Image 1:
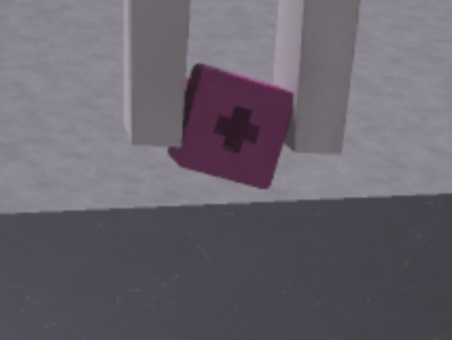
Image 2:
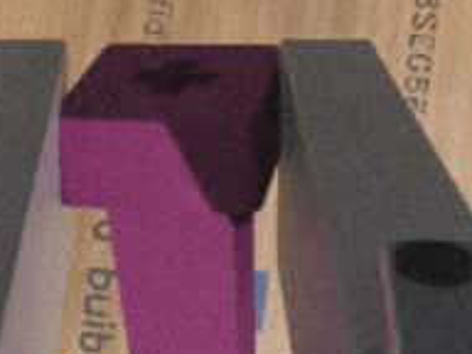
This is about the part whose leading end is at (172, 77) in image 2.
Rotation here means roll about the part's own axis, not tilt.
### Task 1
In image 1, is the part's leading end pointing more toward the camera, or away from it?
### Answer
toward
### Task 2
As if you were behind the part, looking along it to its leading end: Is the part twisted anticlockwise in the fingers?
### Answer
yes
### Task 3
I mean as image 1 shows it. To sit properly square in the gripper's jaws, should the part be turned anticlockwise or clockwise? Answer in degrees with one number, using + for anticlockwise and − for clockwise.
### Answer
+13
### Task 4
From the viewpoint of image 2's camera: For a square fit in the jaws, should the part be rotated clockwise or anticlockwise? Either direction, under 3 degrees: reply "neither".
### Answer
anticlockwise
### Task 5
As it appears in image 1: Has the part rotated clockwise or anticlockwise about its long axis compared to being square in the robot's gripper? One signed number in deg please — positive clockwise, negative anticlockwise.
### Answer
+13
